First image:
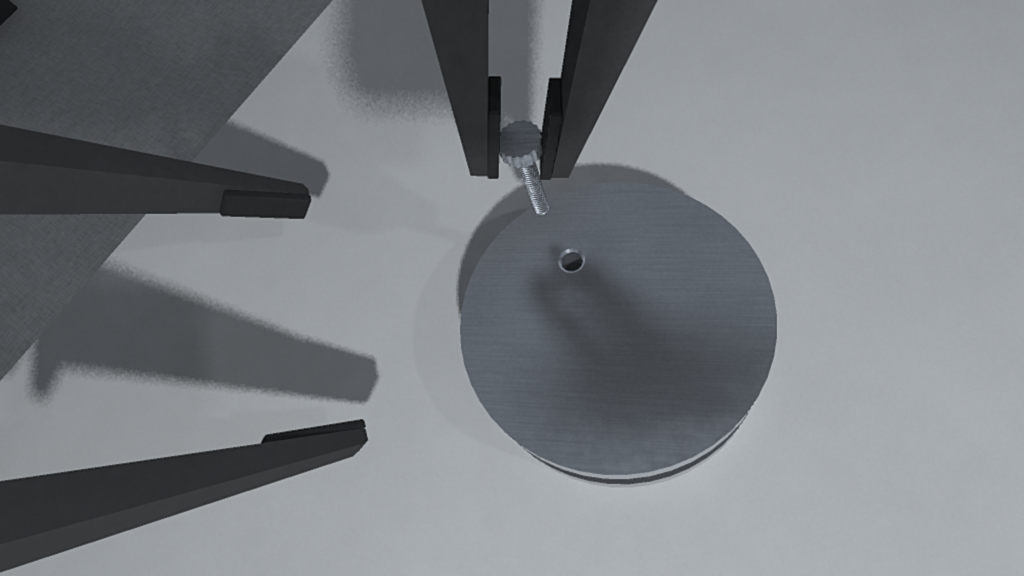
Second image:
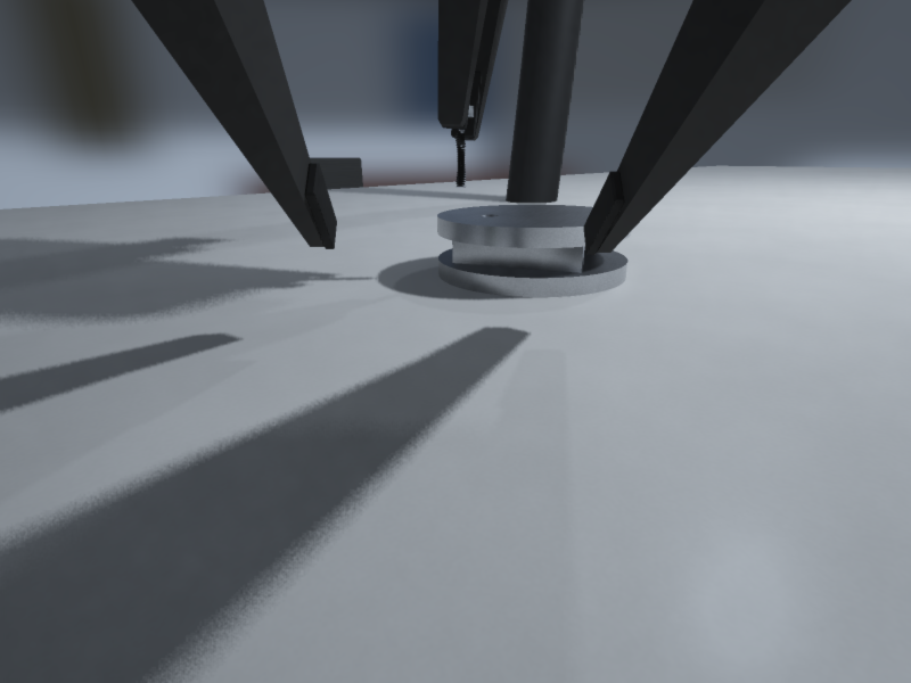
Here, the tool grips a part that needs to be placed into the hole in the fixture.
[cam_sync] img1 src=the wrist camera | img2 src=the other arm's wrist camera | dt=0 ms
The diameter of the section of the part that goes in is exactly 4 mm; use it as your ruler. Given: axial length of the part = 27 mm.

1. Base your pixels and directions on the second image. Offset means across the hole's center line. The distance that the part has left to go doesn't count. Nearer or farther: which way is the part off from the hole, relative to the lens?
Nearer

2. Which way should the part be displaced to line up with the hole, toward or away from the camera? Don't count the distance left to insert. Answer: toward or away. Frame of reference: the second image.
away

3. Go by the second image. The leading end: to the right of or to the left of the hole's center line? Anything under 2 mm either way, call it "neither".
left
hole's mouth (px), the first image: (571, 260)
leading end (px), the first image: (541, 208)
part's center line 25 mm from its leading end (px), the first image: (520, 145)
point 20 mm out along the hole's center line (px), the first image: (560, 220)
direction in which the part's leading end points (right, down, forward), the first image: [0.21, 0.41, 0.89]
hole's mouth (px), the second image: (489, 215)
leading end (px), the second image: (461, 186)
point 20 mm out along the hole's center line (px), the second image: (489, 160)
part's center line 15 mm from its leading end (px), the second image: (460, 143)
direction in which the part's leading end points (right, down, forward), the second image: [0.01, 0.93, 0.36]
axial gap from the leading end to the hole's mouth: 11 mm
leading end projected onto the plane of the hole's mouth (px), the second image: (461, 216)
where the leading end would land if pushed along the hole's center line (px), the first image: (548, 230)
